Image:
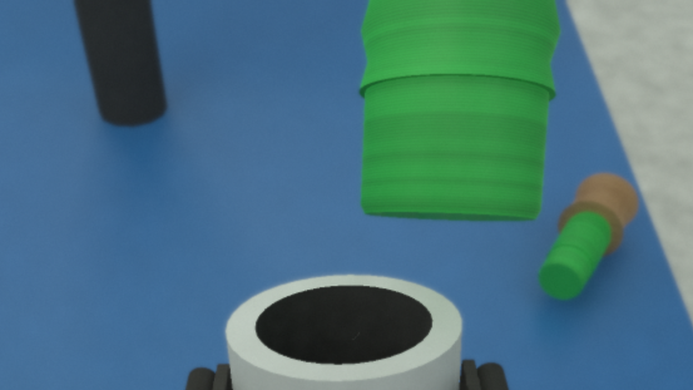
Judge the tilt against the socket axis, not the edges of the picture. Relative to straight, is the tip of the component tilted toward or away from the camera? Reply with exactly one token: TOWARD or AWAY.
TOWARD
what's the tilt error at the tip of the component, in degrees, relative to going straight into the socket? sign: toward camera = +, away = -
+21.1°
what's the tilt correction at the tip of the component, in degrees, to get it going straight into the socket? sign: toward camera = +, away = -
-21.1°
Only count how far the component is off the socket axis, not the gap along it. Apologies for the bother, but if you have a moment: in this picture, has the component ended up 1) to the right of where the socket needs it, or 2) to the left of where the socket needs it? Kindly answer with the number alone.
1
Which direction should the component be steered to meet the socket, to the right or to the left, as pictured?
It should be steered to the left.
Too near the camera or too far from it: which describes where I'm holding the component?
Too far from it.
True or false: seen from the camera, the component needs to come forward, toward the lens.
True
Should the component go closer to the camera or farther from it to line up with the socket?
Closer
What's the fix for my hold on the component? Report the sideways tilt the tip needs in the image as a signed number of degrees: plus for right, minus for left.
2.9°
